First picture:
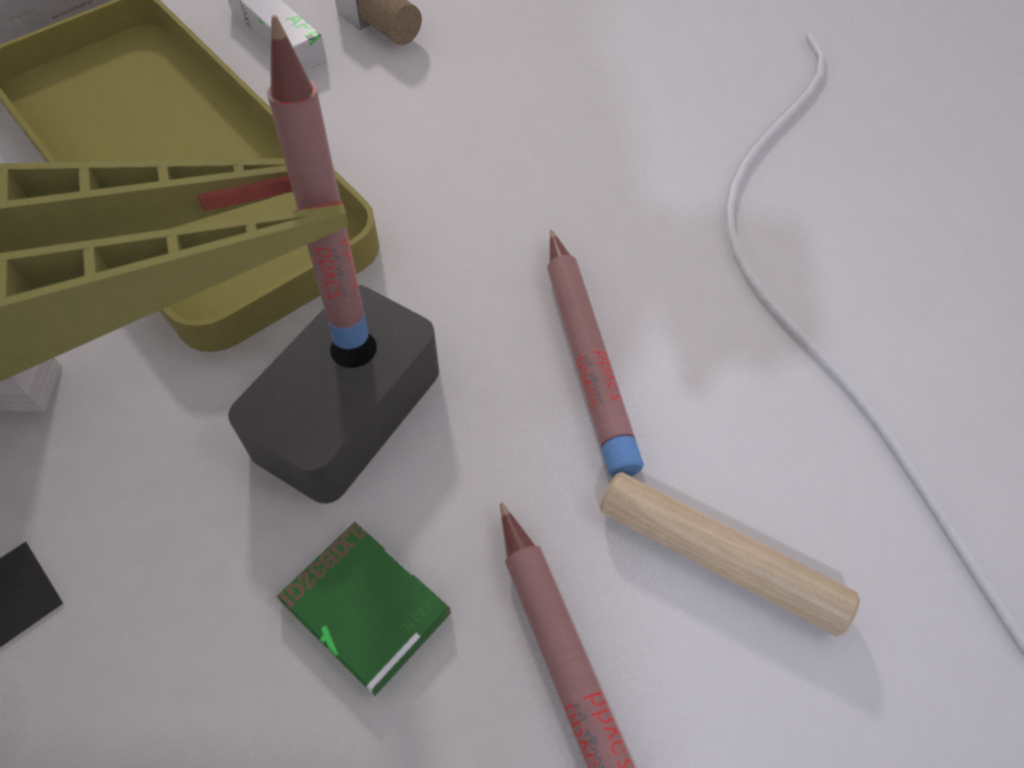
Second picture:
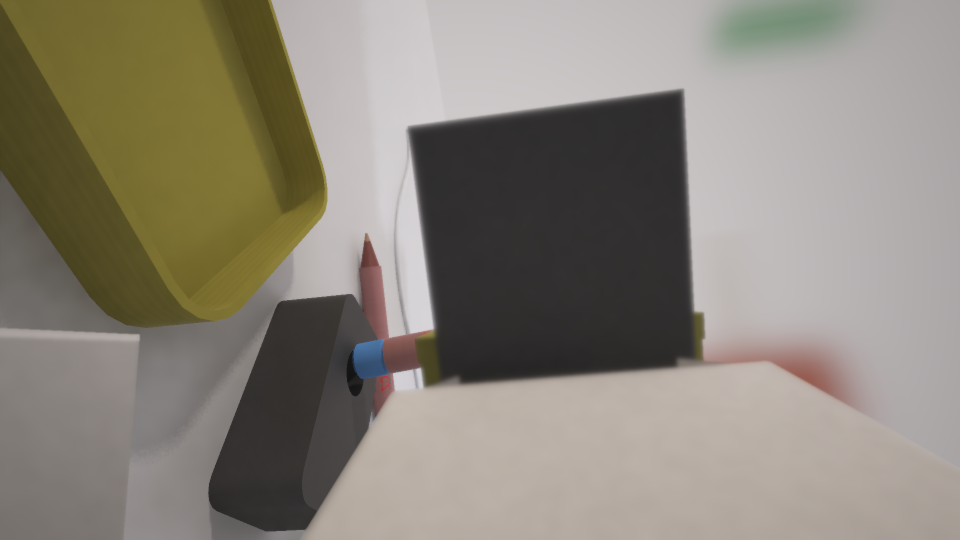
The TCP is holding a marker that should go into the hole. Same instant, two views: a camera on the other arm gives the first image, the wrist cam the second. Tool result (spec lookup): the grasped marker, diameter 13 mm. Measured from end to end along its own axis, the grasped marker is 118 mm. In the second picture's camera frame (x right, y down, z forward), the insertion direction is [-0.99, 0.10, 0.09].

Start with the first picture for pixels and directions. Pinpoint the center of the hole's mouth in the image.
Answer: [353, 348]

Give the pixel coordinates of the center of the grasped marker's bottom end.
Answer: [350, 336]

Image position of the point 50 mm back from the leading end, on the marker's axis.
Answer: [325, 230]

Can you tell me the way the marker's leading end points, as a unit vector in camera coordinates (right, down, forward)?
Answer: [0.00, 0.62, 0.79]

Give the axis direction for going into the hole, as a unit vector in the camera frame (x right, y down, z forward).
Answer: [-0.01, 0.54, 0.84]

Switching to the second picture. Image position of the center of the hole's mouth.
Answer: [355, 372]

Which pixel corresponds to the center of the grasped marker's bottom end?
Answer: [358, 361]

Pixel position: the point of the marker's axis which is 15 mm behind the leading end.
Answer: [397, 354]

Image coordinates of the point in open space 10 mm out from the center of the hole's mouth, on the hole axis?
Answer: [381, 370]

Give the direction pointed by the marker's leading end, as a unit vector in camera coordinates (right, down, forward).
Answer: [-0.98, 0.20, 0.07]

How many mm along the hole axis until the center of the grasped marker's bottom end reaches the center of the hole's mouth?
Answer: 1.6 mm

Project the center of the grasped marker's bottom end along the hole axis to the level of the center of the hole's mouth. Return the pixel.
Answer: [354, 362]

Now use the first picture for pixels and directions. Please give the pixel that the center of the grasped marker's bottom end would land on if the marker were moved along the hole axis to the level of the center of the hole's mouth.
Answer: [351, 339]

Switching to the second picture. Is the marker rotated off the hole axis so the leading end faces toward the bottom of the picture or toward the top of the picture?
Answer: Down

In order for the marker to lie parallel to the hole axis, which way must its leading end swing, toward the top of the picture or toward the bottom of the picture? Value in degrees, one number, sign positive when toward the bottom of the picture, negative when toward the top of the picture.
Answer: -6

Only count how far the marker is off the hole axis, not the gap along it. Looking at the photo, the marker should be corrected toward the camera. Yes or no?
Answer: No

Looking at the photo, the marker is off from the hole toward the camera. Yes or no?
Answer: Yes

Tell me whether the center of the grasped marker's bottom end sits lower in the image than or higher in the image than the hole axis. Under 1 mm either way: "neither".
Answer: Higher

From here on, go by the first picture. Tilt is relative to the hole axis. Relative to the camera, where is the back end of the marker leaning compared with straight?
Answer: Away from the camera

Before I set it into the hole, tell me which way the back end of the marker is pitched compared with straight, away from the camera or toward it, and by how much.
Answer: Away from the camera by 5°
